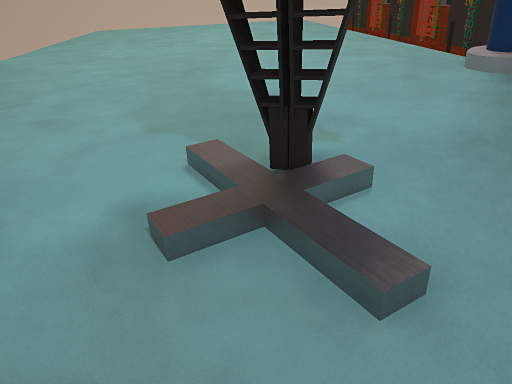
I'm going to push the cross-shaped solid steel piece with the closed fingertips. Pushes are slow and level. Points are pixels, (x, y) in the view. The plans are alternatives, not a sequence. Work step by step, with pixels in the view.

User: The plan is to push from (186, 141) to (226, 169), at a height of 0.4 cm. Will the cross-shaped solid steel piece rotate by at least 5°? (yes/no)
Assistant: Center of mass: (270, 198)
The line of the push goes through the center of mass.
That leaves almost no lever to turn it.
Answer: no

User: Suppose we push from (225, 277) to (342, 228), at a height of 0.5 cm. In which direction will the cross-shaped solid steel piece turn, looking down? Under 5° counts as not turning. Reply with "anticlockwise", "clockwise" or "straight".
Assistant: Center of mass: (270, 198)
Looking along the push, its line passes 3.7 cm right of the center of mass.
Pushing on the right turns it counterclockwise.
Answer: anticlockwise

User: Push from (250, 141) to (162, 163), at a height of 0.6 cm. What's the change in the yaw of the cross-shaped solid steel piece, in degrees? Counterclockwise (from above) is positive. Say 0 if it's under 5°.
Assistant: Center of mass: (270, 198)
Looking along the push, its line passes 7.4 cm right of the center of mass.
Pushing on the right turns it counterclockwise.
Answer: 27

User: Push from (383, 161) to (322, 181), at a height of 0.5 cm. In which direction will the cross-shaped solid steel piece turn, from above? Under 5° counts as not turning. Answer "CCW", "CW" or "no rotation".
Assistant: Center of mass: (270, 198)
Looking along the push, its line passes 0.2 cm right of the center of mass.
That leaves almost no lever to turn it.
Answer: no rotation
